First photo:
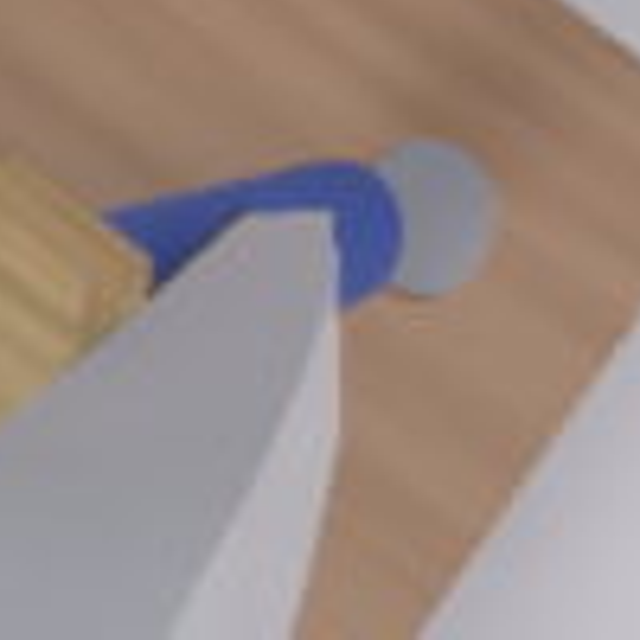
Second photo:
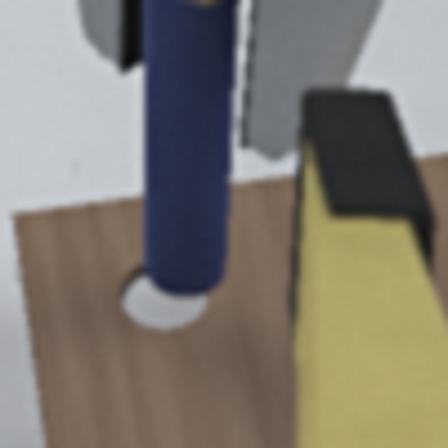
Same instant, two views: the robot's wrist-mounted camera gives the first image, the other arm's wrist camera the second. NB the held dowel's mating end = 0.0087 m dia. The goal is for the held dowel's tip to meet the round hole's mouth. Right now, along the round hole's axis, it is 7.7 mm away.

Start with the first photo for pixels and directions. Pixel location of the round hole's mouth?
[419, 219]

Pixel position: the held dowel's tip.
[331, 234]

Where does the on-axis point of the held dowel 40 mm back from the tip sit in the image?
[61, 315]

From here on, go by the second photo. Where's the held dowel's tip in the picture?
[185, 264]

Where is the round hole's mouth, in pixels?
[164, 292]

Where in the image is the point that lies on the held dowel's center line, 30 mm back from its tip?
[190, 74]

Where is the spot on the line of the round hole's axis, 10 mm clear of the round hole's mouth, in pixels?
[162, 235]

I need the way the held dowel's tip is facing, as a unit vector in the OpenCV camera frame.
[-0.01, 0.61, 0.80]

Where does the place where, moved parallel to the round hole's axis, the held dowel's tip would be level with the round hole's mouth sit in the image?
[186, 308]

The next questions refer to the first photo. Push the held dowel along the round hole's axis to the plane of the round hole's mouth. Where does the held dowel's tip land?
[368, 222]

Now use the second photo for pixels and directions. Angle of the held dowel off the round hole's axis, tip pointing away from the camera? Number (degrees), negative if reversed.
1

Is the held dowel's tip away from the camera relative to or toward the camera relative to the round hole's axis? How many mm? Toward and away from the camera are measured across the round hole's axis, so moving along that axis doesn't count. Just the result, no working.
toward, 2 mm

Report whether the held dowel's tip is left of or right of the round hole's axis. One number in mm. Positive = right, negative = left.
2

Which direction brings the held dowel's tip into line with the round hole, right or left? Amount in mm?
left, 2 mm
